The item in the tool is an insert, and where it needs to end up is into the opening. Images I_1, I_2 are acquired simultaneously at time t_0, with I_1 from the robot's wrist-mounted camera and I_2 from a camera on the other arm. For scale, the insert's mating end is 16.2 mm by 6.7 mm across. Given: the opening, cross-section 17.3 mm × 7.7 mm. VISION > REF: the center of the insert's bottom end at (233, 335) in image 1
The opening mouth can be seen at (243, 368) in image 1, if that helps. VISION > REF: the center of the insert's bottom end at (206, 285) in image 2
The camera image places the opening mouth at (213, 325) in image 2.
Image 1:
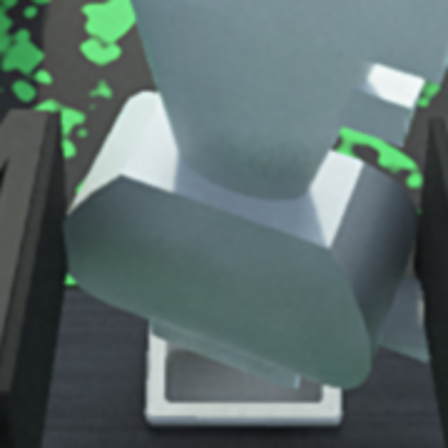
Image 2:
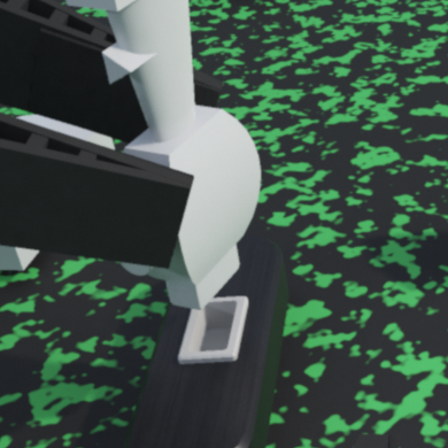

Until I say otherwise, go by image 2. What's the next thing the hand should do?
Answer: Roll the insert 21° counterclockwise, as seen from its tail end. Move the insert 1.0 mm to the near side. Then slide it straight in.
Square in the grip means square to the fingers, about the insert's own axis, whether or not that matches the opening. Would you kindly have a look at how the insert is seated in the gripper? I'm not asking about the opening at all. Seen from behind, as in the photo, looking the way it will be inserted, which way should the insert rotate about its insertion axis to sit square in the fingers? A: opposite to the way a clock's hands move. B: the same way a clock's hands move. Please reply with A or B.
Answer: A
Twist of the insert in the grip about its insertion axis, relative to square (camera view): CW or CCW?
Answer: CW
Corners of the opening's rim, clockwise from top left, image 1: (165, 334), (322, 335), (324, 403), (163, 403)
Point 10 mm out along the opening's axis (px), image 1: (244, 333)
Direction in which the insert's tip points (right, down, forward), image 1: [-0.02, 0.59, 0.81]
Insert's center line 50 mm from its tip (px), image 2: (156, 37)
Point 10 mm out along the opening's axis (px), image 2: (203, 283)
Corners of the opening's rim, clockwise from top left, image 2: (200, 302), (237, 300), (226, 349), (187, 352)
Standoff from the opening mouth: 8.9 mm
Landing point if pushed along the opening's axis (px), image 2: (214, 322)
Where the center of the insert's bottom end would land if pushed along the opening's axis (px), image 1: (234, 367)
